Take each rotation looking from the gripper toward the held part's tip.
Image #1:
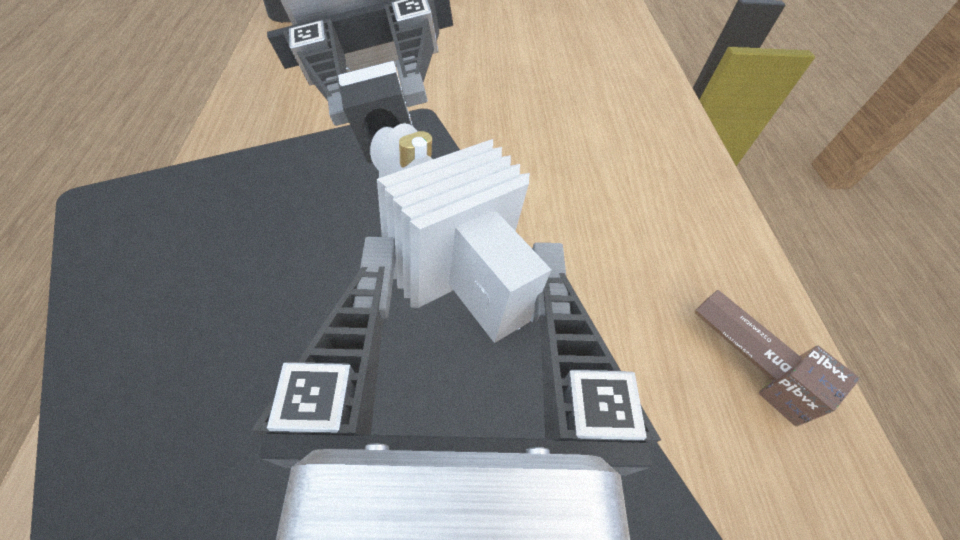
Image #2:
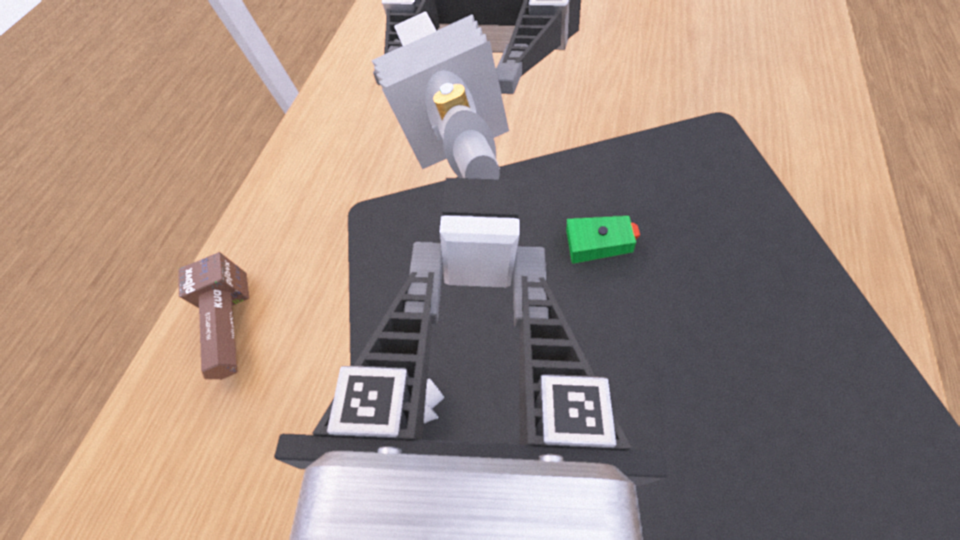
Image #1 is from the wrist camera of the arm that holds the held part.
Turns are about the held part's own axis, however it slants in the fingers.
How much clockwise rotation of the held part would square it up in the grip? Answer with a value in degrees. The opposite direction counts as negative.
-5
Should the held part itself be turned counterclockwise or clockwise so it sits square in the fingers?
counterclockwise
